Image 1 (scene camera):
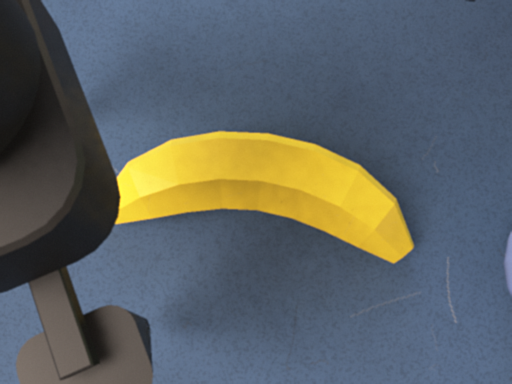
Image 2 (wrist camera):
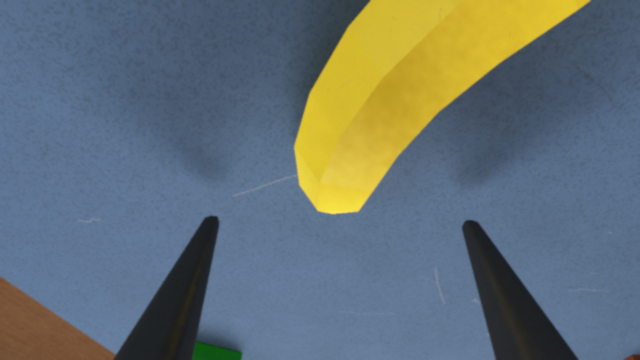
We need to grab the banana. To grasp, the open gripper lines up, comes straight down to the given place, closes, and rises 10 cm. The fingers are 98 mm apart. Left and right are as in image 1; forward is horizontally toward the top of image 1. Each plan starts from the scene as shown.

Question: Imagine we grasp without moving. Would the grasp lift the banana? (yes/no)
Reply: no

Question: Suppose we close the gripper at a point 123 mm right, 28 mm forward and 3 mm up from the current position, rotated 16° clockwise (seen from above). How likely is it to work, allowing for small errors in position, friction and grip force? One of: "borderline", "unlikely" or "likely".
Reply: unlikely

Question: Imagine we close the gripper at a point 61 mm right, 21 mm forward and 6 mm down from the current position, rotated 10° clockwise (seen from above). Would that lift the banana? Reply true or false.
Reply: true

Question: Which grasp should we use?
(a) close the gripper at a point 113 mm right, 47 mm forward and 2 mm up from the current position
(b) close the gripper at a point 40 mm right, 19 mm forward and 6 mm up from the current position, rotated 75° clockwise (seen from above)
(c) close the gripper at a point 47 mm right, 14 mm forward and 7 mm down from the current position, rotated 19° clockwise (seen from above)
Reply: (c)

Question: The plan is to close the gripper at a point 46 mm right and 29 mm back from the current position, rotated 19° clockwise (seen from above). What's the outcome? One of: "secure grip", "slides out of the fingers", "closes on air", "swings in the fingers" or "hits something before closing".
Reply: hits something before closing

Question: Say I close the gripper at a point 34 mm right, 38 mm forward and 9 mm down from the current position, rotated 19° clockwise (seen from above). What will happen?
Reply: It's held firmly, and lifts cleanly.
